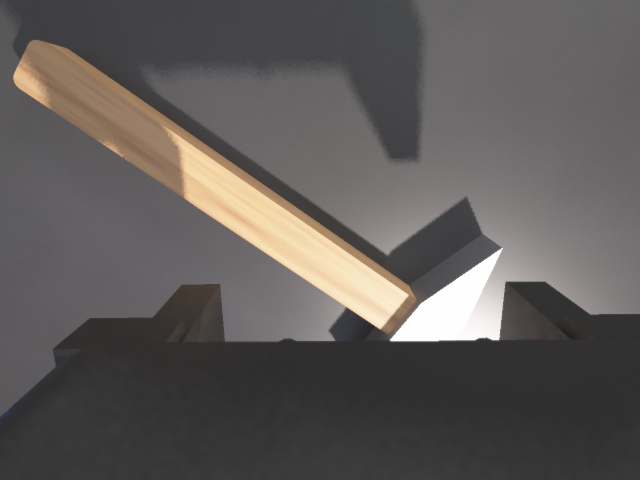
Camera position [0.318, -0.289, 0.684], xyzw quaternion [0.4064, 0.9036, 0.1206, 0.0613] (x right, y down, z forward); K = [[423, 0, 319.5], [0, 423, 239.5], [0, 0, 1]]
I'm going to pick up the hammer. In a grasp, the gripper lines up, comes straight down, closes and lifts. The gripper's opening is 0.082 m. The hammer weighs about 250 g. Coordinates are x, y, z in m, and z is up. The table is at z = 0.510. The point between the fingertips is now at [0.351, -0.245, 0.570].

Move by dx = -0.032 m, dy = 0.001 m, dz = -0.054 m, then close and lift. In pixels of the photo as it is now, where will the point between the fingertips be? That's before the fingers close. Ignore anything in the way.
[405, 201]

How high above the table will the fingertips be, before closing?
0.005 m

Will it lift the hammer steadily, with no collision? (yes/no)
no

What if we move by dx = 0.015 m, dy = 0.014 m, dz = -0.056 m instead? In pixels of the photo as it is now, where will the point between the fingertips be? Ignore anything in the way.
[350, 299]
